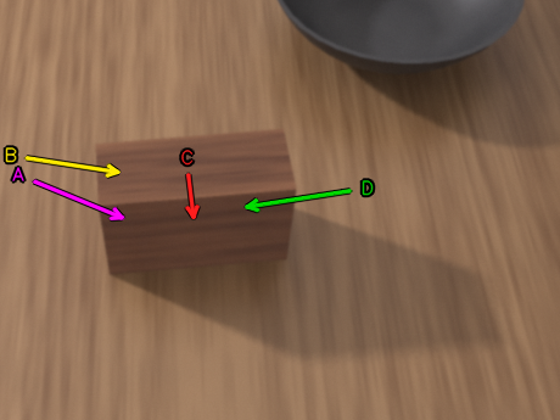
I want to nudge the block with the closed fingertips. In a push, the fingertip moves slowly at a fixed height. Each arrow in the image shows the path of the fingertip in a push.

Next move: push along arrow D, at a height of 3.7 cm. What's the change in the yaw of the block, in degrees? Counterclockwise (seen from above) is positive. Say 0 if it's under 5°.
-7
